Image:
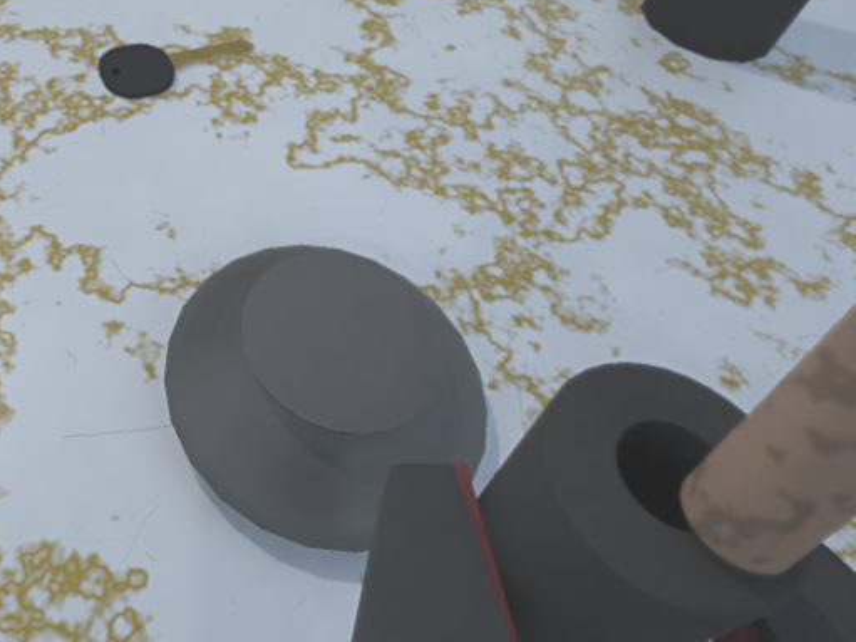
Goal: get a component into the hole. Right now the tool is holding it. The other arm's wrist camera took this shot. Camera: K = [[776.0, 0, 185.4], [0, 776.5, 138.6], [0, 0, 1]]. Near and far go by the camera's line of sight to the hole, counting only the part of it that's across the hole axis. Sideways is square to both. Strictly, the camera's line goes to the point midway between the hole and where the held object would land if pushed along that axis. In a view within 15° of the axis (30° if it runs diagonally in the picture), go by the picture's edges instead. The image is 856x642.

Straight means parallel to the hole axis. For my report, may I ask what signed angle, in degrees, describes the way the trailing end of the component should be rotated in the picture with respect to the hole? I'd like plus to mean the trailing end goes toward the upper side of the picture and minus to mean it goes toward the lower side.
-4°
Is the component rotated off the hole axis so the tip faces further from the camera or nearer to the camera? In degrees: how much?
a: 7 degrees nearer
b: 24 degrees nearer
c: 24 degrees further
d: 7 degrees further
a
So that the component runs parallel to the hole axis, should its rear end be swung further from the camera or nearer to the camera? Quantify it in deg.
nearer, 7 degrees
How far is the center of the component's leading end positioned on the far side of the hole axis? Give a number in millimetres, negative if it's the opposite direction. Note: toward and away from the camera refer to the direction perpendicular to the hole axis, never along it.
0.6
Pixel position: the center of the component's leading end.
(736, 519)
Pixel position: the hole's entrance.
(675, 474)
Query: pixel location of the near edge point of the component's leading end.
(705, 543)
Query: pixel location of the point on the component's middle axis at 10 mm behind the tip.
(823, 442)
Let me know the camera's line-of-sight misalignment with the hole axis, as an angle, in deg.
36 degrees
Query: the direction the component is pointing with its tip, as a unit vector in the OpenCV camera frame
[-0.08, 0.77, 0.63]
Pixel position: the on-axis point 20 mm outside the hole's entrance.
(845, 332)
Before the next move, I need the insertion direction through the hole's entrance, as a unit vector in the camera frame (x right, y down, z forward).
[0.00, 0.69, 0.72]
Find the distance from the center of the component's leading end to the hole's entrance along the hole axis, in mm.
0.7 mm
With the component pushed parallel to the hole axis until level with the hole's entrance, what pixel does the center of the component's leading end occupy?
(731, 522)
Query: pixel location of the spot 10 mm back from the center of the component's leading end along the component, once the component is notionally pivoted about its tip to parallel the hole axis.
(823, 462)
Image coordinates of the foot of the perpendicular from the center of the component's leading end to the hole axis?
(679, 470)
